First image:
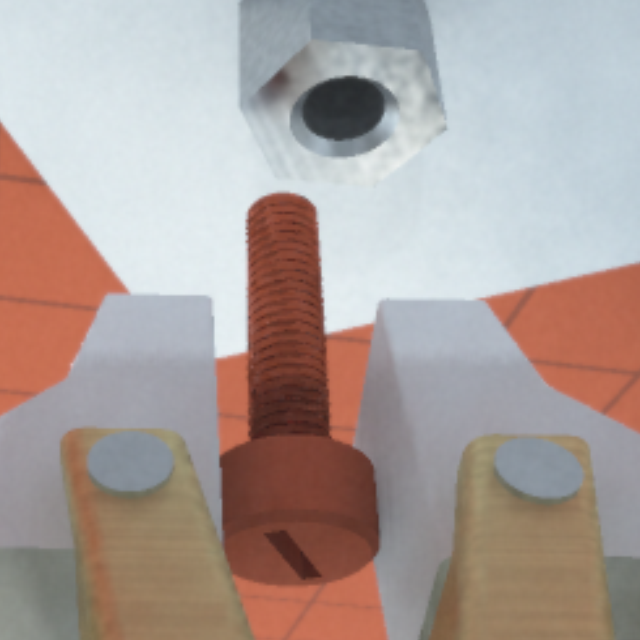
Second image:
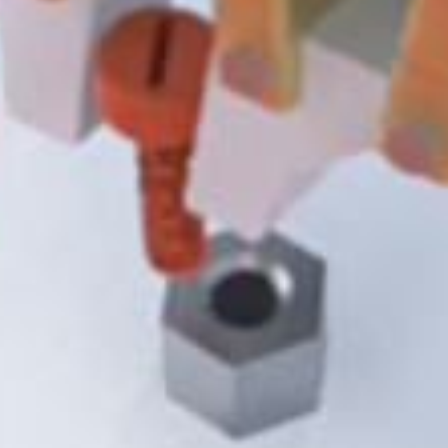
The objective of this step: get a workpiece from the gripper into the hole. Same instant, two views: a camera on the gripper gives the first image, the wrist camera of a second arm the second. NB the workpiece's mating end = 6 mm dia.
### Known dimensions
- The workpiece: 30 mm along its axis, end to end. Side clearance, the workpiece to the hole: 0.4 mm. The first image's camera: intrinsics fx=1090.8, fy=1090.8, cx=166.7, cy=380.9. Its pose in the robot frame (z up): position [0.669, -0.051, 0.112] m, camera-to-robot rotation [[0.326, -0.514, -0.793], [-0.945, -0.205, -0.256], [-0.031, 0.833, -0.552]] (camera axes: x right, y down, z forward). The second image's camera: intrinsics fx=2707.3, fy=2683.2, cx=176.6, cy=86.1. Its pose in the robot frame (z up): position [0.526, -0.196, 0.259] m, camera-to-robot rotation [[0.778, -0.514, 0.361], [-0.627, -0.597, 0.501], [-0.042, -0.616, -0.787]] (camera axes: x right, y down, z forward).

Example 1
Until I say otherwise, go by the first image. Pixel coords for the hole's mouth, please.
(344, 118)

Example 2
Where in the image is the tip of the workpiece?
(281, 215)

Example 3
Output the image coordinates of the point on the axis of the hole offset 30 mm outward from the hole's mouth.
(370, 431)

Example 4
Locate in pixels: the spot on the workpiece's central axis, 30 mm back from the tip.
(293, 554)

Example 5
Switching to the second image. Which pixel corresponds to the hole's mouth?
(244, 292)

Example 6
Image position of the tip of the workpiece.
(175, 253)

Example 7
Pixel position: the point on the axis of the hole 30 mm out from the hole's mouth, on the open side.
(236, 101)

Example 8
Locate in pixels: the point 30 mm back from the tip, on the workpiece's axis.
(160, 53)

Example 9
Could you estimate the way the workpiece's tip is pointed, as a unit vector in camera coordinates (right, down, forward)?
[0.04, 0.62, 0.79]

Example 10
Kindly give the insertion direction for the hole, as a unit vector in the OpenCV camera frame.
[0.04, 0.62, 0.79]

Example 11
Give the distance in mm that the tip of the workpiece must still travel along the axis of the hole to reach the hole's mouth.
7 mm

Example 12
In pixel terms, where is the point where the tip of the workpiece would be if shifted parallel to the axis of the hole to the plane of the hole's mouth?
(179, 297)

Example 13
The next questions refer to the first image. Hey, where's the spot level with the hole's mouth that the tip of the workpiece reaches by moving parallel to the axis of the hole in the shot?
(279, 149)

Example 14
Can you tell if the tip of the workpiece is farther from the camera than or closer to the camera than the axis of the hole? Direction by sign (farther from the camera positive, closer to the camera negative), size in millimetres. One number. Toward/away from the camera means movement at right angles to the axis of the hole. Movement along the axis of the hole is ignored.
3

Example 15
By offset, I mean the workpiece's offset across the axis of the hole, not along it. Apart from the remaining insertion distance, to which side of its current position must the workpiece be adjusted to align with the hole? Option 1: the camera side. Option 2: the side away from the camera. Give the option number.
1

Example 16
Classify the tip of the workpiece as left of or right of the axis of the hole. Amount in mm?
Left, 6 mm

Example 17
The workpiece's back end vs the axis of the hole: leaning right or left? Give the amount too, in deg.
0°

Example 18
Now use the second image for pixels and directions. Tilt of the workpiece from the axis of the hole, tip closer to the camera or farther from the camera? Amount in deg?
0°
